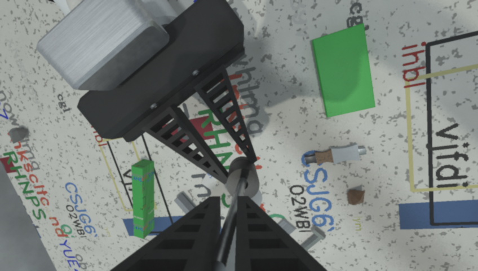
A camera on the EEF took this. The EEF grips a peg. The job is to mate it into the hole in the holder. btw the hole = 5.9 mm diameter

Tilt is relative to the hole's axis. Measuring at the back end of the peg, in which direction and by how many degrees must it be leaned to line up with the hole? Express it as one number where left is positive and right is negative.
-7°

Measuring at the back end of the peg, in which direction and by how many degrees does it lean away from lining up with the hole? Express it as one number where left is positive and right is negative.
+7°

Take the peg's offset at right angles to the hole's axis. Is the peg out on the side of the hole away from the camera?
No

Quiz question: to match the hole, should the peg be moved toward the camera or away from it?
Away from it

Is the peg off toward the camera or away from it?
toward
